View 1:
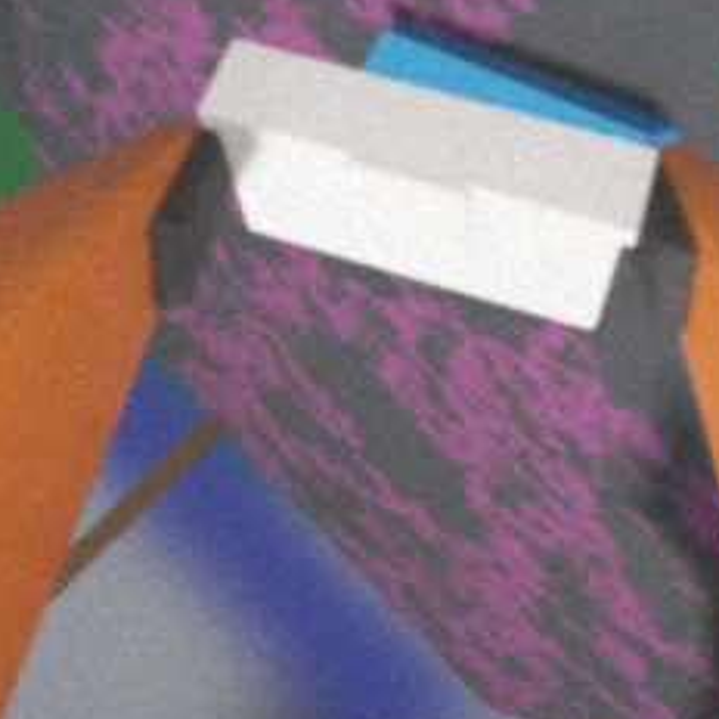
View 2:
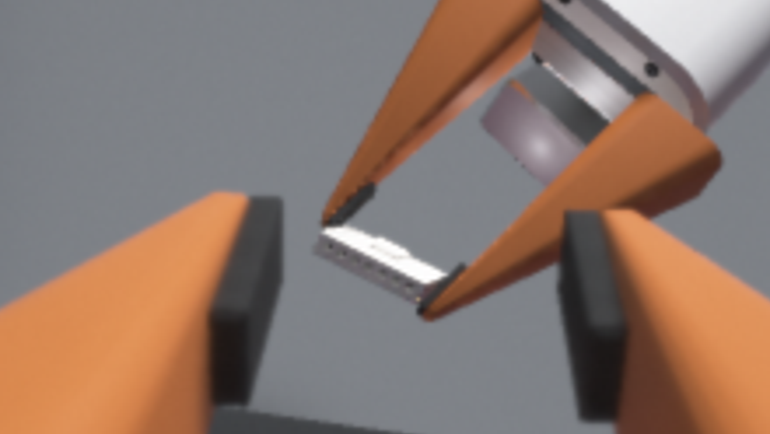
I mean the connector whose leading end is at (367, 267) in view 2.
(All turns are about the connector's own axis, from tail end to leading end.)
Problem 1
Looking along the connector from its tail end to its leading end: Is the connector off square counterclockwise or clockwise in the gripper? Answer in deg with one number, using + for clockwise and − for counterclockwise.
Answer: 15.8
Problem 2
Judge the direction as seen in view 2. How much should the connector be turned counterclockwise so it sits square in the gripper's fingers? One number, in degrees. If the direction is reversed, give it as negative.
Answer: -15.8
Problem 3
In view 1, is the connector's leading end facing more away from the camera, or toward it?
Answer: away
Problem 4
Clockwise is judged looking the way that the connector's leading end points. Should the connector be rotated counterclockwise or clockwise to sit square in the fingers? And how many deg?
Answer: counterclockwise, 15.8 degrees
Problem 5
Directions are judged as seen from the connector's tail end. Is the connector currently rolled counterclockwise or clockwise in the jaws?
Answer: clockwise
